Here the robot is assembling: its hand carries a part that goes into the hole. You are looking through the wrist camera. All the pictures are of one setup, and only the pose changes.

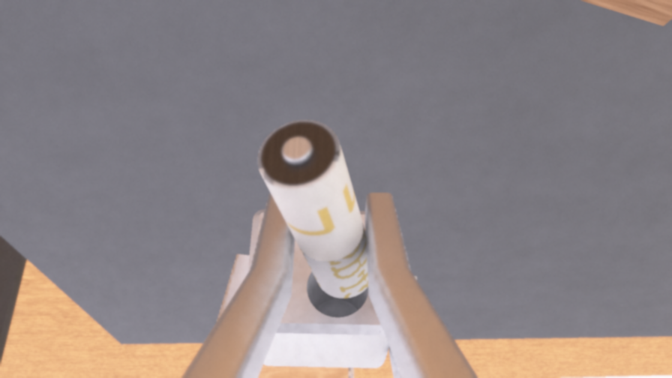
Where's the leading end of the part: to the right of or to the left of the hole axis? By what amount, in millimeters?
1.7 mm right
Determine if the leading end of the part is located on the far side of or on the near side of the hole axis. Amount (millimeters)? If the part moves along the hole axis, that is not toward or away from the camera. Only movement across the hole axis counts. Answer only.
0.0 mm
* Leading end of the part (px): x=345, y=270
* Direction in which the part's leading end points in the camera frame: [0.17, 0.51, 0.84]
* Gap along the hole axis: 12.3 mm

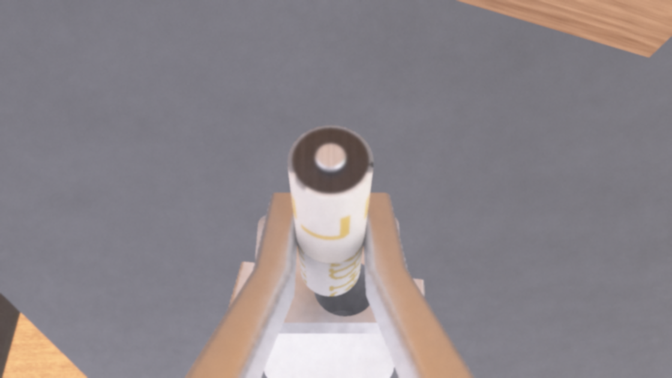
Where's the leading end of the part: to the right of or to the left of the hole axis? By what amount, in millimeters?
3.7 mm left
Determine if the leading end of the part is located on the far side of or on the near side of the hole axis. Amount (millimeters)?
0.1 mm to the near side
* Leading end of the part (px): x=330, y=268
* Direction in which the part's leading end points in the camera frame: [-0.01, 0.48, 0.88]
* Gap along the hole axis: 10.5 mm

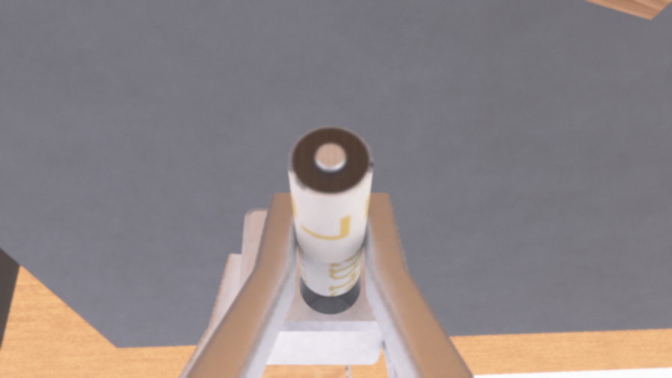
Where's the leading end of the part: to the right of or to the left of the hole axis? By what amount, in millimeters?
0.0 mm
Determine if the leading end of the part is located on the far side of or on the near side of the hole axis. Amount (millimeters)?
0.0 mm
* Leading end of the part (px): x=330, y=268
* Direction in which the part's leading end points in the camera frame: [-0.01, 0.48, 0.88]
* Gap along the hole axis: 11.6 mm

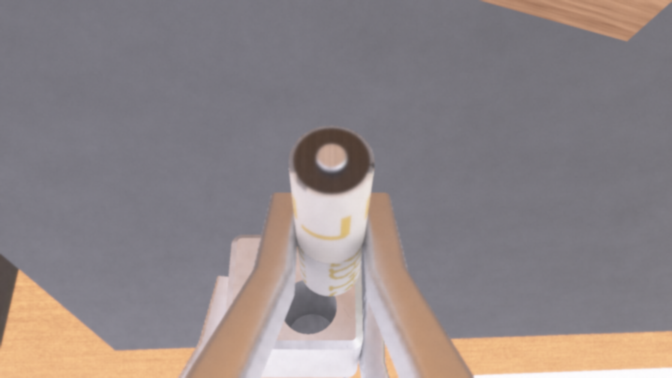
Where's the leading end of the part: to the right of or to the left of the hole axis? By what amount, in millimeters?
5.9 mm right
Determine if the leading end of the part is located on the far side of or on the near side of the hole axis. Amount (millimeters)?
0.1 mm to the far side
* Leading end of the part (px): x=329, y=267
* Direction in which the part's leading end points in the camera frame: [-0.01, 0.48, 0.88]
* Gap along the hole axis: 29.1 mm
